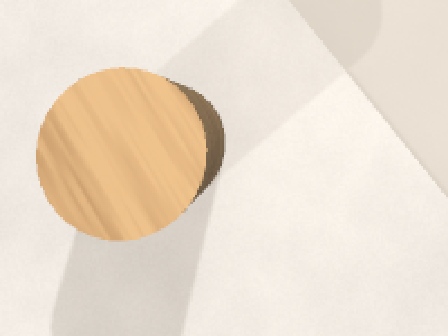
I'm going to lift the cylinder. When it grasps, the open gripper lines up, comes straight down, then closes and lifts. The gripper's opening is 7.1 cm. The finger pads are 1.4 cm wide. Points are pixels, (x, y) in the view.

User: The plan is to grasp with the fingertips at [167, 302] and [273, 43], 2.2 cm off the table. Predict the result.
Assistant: It slips out as the fingers close.
